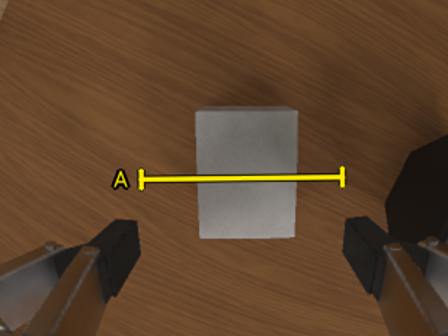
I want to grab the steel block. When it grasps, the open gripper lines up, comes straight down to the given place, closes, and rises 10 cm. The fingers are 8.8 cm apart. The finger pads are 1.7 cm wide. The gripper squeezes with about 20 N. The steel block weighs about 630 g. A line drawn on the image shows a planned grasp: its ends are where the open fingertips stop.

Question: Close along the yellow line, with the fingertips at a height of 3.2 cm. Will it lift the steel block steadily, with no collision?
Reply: Yes
